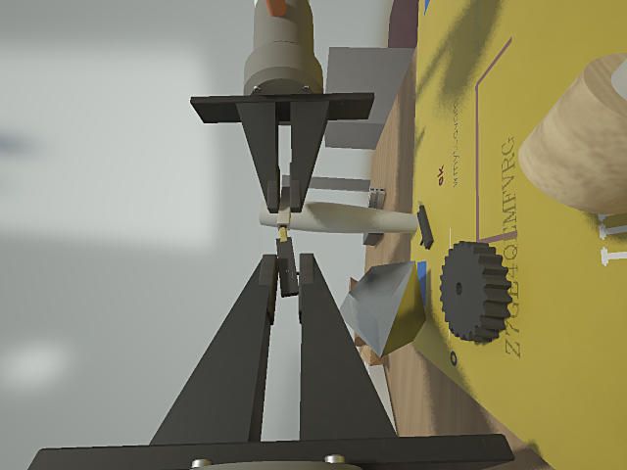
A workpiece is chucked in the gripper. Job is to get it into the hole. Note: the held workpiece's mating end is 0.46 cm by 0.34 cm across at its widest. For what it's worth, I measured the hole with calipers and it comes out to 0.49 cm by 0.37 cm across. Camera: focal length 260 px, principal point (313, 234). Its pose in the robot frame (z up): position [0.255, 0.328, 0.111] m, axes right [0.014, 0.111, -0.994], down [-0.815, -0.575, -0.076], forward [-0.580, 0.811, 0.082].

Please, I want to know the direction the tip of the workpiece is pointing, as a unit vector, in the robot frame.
[0.18, 0.94, 0.27]

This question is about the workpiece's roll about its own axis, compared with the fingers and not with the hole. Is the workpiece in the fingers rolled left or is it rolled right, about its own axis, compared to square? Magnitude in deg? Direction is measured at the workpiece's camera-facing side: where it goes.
Can't tell exactly from this view: somewhere between 11° left and 34° right. A closer look or another angle would help.

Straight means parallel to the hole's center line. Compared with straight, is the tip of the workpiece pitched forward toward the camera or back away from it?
The tip is pitched forward toward the camera.

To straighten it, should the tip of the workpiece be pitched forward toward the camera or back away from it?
The tip should be pitched back away from the camera.

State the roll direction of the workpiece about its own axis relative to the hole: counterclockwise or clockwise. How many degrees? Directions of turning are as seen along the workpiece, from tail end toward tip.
Hard to tell from this view: somewhere between 25° clockwise and 20° counterclockwise. A closer look or another angle would help.

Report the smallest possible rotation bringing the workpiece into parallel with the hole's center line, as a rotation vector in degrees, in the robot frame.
[-8, 1, 3]

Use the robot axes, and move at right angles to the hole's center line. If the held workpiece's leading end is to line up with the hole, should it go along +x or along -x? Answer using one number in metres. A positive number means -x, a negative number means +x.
0.0088

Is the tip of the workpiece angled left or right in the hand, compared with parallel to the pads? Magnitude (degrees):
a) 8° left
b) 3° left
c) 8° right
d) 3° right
a

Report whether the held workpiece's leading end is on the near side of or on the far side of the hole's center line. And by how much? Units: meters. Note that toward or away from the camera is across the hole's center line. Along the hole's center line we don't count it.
Near side, 0.0089 m

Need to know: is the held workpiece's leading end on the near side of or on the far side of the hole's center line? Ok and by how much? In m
Near side, 0.0089 m

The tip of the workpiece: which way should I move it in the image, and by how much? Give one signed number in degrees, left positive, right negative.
-9°

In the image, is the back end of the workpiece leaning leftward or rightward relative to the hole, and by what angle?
Rightward, 9°

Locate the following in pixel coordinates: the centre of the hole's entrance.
(283, 227)

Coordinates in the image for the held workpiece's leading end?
(282, 228)

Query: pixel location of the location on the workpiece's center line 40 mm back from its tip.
(289, 284)

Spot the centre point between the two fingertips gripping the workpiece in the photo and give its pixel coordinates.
(289, 260)

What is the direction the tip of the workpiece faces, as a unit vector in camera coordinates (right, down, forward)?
[-0.16, -0.71, 0.68]

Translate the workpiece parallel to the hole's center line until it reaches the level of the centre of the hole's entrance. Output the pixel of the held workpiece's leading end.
(283, 216)
